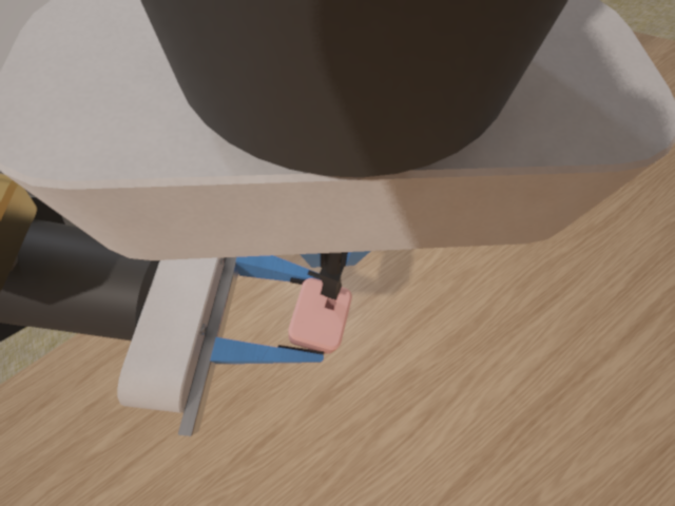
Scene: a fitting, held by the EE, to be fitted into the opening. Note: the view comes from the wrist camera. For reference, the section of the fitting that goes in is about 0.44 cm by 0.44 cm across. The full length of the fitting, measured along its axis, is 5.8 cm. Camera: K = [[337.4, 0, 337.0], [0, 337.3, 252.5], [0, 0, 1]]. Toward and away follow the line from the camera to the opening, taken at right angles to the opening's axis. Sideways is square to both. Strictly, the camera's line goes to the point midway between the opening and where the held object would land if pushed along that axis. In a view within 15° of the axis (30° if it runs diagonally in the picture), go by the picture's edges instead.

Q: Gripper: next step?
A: Swing the fitting's back end 6° right, pivoting on its tip. Turn it 6° counterclockwise, as seen from its back end. Shift the fitting 0.21 cm right and 0.37 cm closer to the camera. Then guide it straight in.
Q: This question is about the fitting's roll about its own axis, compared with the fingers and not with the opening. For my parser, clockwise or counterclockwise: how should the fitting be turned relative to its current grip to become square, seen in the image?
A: counterclockwise
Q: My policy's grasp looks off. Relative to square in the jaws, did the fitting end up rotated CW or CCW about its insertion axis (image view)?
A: CW
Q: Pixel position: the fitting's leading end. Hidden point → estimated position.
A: [330, 294]
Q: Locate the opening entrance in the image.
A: [330, 304]
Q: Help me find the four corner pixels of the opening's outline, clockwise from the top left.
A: [327, 298], [336, 301], [334, 310], [324, 307]
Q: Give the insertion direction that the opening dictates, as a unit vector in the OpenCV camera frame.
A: [-0.14, 0.38, 0.91]
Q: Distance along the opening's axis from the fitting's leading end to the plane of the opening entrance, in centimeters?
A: 0.29 cm
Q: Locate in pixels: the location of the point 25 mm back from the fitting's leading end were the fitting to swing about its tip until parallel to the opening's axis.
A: [337, 278]
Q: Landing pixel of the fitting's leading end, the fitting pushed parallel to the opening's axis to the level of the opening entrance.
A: [330, 296]
